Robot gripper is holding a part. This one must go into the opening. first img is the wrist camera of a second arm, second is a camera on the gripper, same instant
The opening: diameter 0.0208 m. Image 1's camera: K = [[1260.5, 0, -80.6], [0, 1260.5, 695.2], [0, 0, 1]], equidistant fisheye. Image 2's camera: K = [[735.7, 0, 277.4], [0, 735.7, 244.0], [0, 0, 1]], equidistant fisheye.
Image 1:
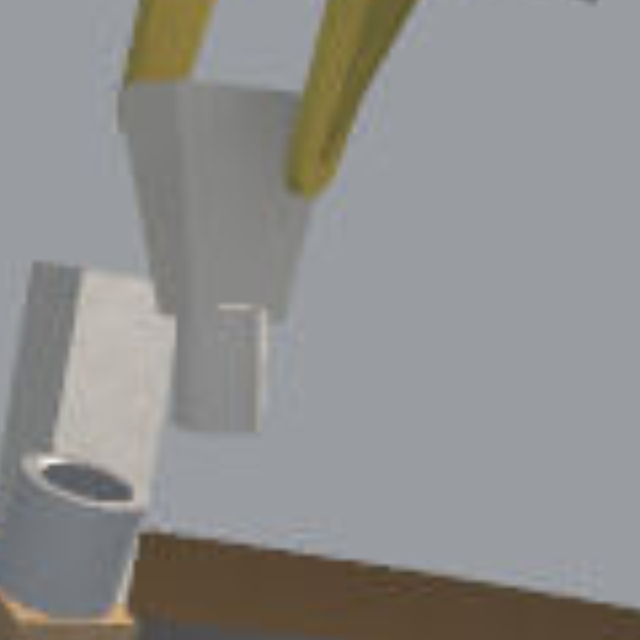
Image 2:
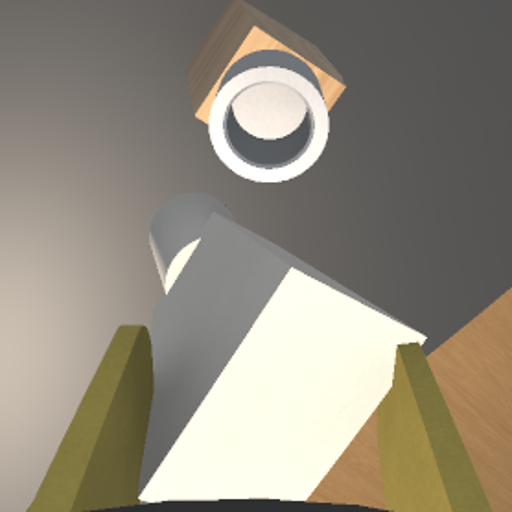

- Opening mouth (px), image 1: (85, 480)
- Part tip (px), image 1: (216, 427)
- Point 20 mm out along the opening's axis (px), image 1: (110, 396)
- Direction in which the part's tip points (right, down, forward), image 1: [0.01, 0.92, 0.39]
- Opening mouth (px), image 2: (268, 125)
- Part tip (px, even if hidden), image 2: (192, 232)
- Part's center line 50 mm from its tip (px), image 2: (241, 336)
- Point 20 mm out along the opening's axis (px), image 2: (267, 148)
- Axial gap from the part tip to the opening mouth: 18 mm
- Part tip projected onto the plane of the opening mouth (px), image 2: (199, 205)
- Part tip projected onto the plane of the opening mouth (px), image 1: (193, 496)
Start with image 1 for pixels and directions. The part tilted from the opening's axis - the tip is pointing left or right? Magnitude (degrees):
Right, 15.0°
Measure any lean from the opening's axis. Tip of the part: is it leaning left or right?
Right.
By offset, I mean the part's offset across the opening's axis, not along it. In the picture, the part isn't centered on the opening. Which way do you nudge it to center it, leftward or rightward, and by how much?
Leftward, 24 mm
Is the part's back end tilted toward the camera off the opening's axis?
No
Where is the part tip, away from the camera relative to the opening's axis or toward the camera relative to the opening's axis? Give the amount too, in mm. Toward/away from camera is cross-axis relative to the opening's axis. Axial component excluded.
Away, 13 mm
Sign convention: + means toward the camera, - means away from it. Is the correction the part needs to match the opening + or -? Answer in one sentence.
The correction is +.
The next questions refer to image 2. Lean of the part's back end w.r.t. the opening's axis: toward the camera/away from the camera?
Toward
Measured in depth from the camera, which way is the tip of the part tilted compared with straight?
Away from the camera
